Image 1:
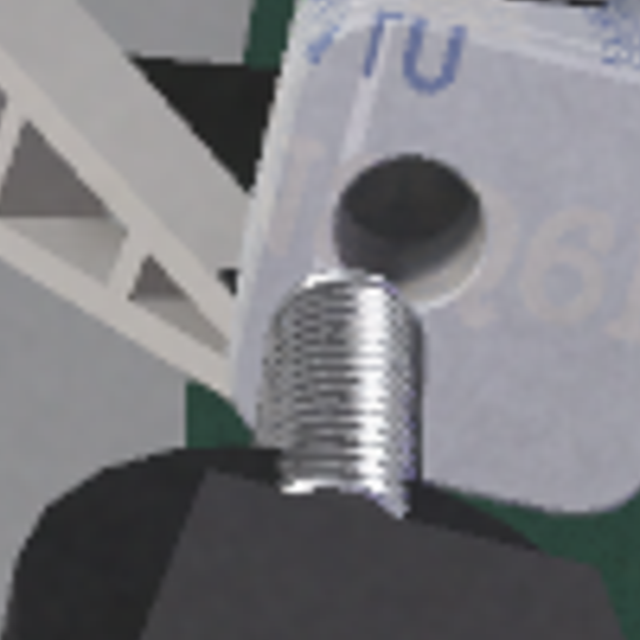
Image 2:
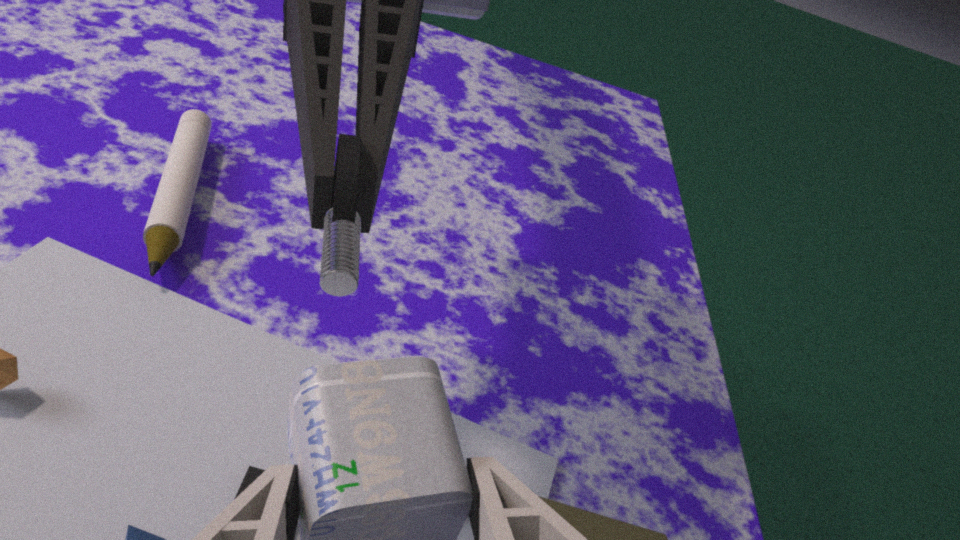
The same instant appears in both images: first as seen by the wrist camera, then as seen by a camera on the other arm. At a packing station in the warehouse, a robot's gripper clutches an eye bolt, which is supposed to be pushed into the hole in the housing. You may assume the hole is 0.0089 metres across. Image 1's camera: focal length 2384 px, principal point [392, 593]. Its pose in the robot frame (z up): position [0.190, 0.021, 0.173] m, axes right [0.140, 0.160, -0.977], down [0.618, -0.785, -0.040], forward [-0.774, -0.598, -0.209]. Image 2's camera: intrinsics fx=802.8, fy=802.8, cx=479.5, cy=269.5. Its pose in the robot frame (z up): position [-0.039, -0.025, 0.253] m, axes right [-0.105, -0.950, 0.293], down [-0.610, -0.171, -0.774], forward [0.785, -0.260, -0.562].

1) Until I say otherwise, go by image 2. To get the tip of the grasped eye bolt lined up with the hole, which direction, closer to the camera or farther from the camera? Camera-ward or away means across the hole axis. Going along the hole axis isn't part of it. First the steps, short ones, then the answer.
Image 2: tip at [339, 284], hole at [356, 385]
Image 1: tip at [346, 336], hole at [409, 233]
Let g be the gap along the axis, d the offset away from image 2's camera, and s the offset to the right in image 2
s ≈ 0.6 mm
In image 2 it looks 20.6 mm out along the axis: 0.85 g - 0.53 d = 20.6
In image 1 it looks -3.6 mm across the axis (right is positive): 0.85 d - 0.52 s = -3.6
Solving: g = 21.8 mm, d = -3.9 mm
=> farther

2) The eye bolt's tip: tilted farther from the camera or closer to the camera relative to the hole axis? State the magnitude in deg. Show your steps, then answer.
Tip at [339, 284]
30 mm back along its center line: [344, 185]
If it were straight, that would be at [318, 183]
The difference has a component of 4.6 px farther from the camera
At about 3.23 px/mm, that's 4.6 / 3.23 = 1.4 mm
Its rear end leans asin(1.4 / 30) = 3° that way, so its tip points closer to the camera
=> closer, 3°
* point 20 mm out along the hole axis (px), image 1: [418, 345]
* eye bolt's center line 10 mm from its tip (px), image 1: [337, 442]
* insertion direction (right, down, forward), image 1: [-0.02, -0.42, 0.91]
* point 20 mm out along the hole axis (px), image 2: [339, 304]
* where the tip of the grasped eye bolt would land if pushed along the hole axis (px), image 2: [357, 374]
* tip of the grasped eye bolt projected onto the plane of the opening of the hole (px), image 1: [347, 214]
